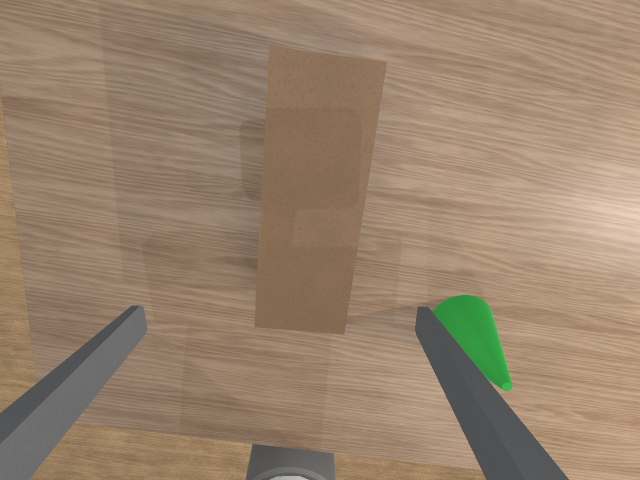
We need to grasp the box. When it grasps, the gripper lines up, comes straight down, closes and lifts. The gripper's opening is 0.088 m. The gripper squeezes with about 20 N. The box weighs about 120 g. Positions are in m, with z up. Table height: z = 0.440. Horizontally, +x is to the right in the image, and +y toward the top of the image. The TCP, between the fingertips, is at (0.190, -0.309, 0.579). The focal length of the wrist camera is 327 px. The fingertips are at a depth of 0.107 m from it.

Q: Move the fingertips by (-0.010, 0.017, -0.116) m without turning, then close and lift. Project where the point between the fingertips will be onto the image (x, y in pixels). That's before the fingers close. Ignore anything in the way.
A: (282, 196)

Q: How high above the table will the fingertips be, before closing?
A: 0.023 m

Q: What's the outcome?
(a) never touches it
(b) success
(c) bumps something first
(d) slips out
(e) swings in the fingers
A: c

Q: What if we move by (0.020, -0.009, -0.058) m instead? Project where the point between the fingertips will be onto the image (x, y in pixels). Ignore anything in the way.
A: (332, 268)

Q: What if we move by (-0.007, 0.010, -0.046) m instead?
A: (275, 242)

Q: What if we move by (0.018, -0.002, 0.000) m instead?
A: (336, 323)

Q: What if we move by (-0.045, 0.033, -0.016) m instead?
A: (149, 208)
